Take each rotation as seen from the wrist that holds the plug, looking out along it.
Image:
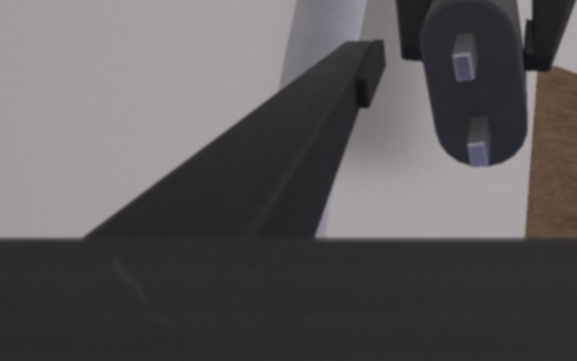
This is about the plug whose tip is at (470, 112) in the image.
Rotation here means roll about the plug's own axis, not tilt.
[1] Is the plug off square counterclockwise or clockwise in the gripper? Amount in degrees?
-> 13° clockwise
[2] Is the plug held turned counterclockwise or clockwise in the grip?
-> Clockwise
